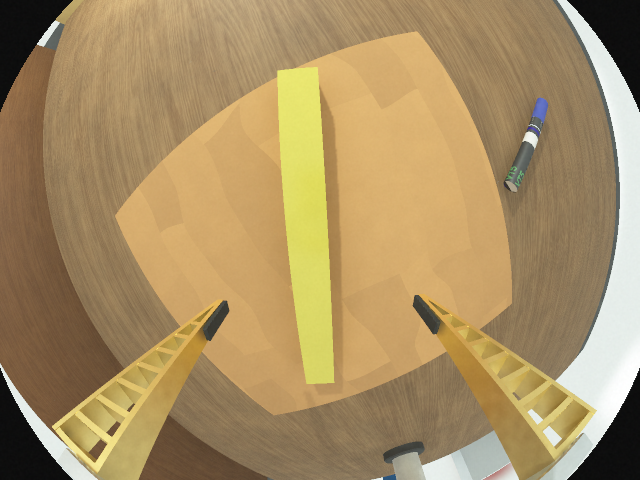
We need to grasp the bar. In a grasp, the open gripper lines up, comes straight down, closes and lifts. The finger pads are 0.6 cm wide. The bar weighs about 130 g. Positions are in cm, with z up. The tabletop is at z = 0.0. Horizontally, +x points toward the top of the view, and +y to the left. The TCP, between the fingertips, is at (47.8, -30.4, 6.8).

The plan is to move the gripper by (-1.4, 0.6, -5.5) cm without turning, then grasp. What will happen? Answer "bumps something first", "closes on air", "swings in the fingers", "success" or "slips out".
success

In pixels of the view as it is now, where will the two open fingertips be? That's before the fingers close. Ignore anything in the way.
(251, 283) and (373, 280)

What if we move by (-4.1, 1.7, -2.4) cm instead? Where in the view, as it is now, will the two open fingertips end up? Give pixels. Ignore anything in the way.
(230, 335) and (364, 335)

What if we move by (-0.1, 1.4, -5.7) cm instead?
(239, 266) and (363, 263)
